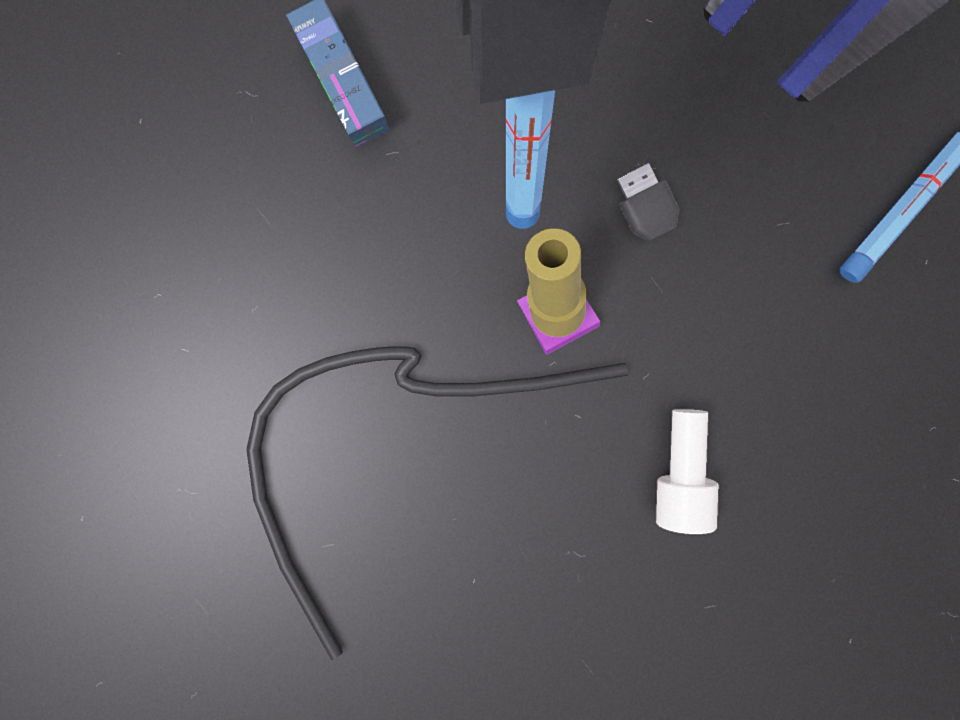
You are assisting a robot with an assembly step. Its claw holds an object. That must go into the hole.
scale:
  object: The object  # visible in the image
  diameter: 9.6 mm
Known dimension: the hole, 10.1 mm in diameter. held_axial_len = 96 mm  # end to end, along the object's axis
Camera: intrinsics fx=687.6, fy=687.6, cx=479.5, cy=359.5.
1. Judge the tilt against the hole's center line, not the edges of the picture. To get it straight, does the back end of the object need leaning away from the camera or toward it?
Away from the camera
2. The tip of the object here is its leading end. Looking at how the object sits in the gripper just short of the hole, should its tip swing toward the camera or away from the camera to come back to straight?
Its tip should swing 5° toward the camera.
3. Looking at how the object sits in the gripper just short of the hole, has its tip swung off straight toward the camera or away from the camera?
Its tip has swung 5° away from the camera.
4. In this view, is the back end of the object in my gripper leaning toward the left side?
No
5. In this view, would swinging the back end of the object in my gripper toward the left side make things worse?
No
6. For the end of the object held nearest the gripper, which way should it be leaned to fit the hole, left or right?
left
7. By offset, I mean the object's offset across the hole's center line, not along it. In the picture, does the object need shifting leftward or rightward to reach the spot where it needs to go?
It needs shifting rightward.
